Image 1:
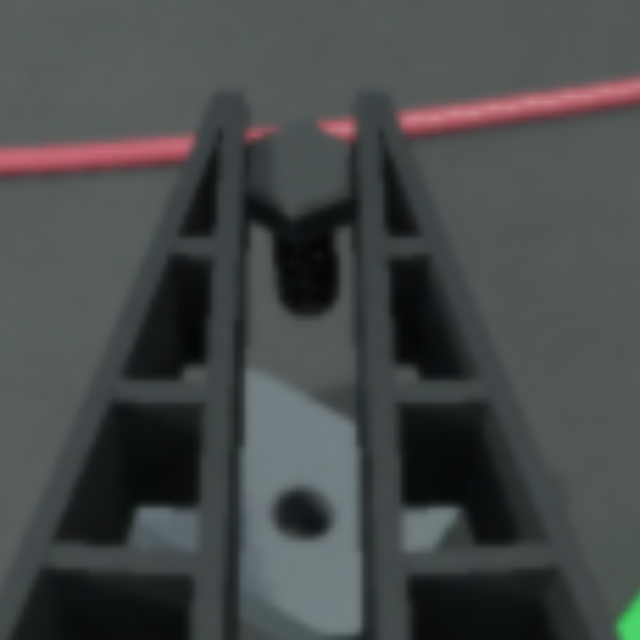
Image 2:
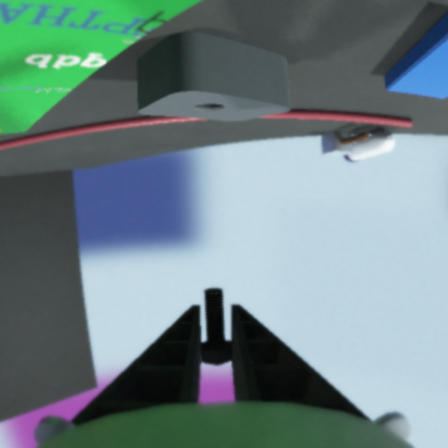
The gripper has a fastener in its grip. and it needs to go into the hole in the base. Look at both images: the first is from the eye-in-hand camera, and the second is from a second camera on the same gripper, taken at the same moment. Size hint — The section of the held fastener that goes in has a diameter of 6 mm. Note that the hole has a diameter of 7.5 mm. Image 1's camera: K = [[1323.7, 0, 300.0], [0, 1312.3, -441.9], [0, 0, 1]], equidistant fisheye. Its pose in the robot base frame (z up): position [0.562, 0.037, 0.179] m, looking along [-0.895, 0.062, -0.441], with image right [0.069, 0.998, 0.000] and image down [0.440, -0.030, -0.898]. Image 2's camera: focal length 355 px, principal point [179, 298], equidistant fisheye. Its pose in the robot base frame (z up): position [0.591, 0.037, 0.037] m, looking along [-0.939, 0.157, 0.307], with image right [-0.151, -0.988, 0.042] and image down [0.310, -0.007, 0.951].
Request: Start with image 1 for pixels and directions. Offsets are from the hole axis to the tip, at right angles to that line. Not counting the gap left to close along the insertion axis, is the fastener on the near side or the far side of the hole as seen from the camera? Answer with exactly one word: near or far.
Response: far
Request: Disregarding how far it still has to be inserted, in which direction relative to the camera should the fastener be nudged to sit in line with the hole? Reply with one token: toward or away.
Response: toward
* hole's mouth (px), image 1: [305, 512]
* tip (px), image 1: [308, 294]
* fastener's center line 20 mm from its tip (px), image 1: [300, 179]
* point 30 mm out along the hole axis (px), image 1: [305, 412]
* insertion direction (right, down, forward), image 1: [0.00, 0.90, 0.44]
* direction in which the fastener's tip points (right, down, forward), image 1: [0.04, 0.89, 0.46]
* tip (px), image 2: [213, 289]
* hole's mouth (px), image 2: [208, 107]
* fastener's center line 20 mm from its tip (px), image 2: [216, 352]
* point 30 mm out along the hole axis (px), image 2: [212, 217]
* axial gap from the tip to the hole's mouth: 5.12 cm
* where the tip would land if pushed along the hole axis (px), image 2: [207, 109]
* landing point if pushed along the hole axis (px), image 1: [306, 493]
